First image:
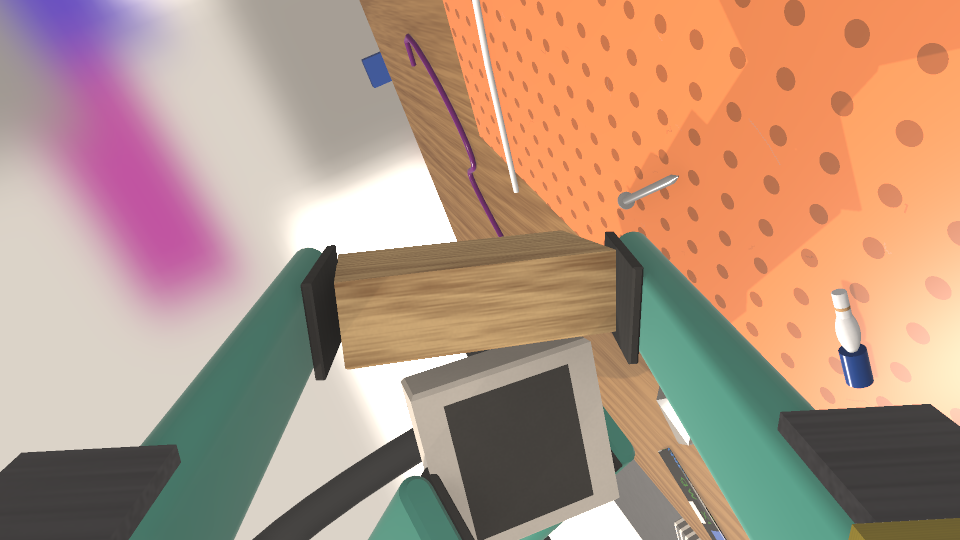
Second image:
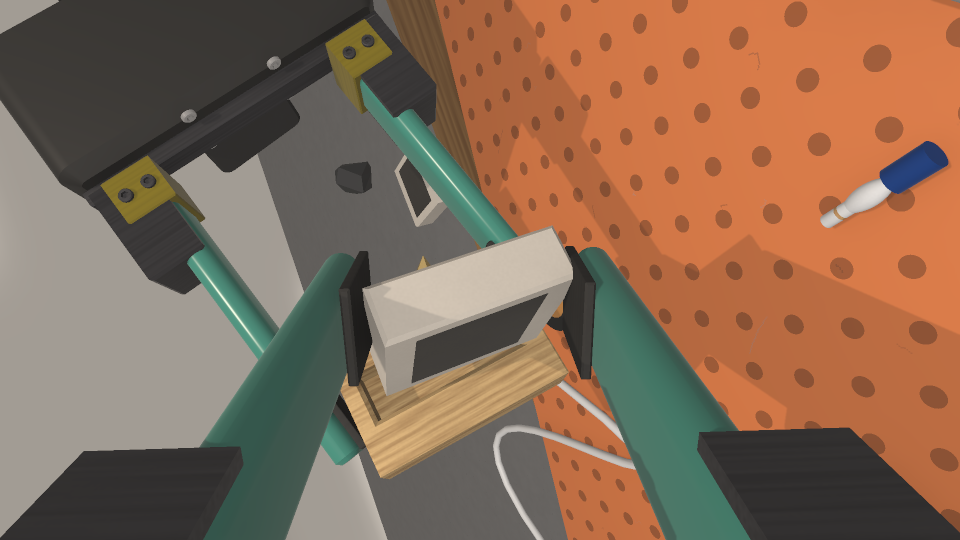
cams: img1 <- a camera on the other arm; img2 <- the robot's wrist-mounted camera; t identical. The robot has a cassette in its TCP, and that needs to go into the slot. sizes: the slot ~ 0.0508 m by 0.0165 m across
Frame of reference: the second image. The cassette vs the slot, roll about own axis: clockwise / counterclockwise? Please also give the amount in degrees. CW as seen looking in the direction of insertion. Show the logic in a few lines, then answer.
Across its leading end, its midline runs from (381, 372) to (522, 319)
Matched to the slot, that would run from (384, 379) to (519, 313)
So it's rolled about 5° clockwise
So: Clockwise, 5°

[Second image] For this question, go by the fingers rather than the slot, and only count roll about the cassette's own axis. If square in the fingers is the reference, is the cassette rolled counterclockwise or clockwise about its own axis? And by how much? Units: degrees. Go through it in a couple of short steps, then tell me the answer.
Across its leading end, its midline runs from (381, 372) to (522, 319)
Square in the fingers, that would run from (376, 344) to (529, 345)
So it's rolled about 22° counterclockwise
So: Counterclockwise, 22°

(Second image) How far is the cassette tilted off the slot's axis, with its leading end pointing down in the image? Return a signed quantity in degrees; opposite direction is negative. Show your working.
Leading end at (454, 344)
30 mm back along its center line: (465, 310)
If it were straight, that would be at (451, 317)
The difference has a component of 7.9 px up in the image
At about 3.69 px/mm, that's 7.9 / 3.69 = 2.1 mm
Its back end leans asin(2.1 / 30) = 4° that way, so its leading end points down in the image
So: 4

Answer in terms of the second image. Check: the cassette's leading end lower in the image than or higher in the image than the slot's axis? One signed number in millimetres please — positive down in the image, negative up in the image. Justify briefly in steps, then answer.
Leading end at (454, 344), slot at (439, 358)
Gap along the axis ≈ 7.7 mm
Pushed straight in, it lands at (455, 350)
Its miss has a component of 7.7 px up in the image
Scale that way ≈ 3.1 px/mm
Offset = 7.7 / 3.1 = 2.5 mm
So: -2.5
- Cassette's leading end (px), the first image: (494, 357)
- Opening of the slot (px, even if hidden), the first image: (470, 332)
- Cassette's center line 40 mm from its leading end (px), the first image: (523, 489)
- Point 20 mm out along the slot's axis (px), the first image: (476, 404)
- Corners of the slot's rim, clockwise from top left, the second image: (355, 373), (496, 299), (521, 343), (377, 420)
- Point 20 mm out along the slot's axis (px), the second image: (435, 343)
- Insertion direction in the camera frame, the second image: [-0.01, 0.35, 0.94]
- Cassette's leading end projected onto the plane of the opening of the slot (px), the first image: (492, 329)
